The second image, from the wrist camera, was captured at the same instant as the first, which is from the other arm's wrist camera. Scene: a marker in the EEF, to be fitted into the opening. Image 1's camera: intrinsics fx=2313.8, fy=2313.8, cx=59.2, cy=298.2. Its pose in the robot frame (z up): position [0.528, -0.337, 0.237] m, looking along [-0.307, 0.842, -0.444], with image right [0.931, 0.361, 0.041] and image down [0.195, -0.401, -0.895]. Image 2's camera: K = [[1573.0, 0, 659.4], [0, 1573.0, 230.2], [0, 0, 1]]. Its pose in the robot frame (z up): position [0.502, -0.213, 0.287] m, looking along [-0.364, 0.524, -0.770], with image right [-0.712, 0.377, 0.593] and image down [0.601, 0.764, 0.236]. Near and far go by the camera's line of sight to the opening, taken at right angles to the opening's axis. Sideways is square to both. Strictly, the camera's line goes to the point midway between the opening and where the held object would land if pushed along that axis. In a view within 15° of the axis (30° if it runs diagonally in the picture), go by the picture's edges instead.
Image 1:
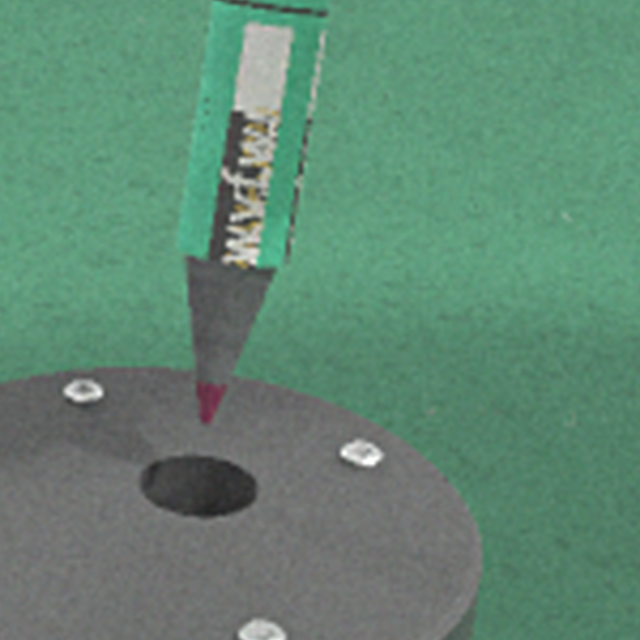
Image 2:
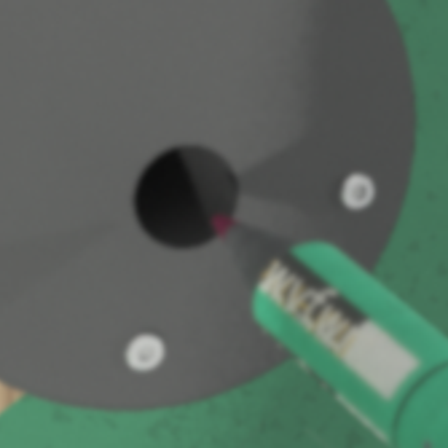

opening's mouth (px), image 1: (198, 485)
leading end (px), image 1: (205, 422)
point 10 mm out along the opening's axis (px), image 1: (205, 399)
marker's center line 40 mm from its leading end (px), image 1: (267, 27)
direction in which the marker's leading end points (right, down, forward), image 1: [-0.14, 0.97, 0.19]
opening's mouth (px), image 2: (187, 197)
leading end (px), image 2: (217, 219)
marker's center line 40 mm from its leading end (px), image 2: (429, 400)
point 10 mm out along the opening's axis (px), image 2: (220, 217)
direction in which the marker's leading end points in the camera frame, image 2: [-0.67, -0.44, 0.60]
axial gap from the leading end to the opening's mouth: 6.6 mm
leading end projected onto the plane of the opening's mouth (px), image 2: (195, 205)
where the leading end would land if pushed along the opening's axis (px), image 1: (200, 478)
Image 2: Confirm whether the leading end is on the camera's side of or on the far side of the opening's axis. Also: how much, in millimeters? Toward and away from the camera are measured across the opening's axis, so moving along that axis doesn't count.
far side, 1.4 mm
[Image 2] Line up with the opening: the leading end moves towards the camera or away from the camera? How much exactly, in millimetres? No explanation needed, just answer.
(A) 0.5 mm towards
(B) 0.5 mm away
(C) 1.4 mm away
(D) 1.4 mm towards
D
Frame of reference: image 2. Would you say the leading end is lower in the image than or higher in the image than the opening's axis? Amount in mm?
lower, 0.3 mm
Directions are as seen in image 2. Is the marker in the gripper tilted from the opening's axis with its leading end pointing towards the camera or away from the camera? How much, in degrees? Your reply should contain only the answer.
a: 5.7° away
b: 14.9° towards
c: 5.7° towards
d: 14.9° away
b
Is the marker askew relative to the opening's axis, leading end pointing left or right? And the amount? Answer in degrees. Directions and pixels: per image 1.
left, 4.3°
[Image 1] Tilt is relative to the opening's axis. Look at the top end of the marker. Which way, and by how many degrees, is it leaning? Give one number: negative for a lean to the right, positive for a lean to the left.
-4.3°
